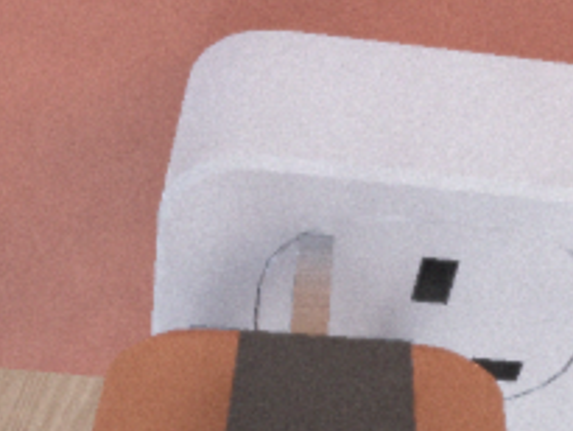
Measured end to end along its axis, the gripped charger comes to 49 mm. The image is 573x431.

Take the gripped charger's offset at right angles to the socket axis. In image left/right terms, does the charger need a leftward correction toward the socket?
No
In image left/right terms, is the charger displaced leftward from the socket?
Yes
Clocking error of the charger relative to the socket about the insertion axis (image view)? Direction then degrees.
CCW 2 deg
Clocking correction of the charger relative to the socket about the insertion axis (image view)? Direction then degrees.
CW 2 deg
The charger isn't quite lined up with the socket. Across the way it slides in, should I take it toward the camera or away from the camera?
away
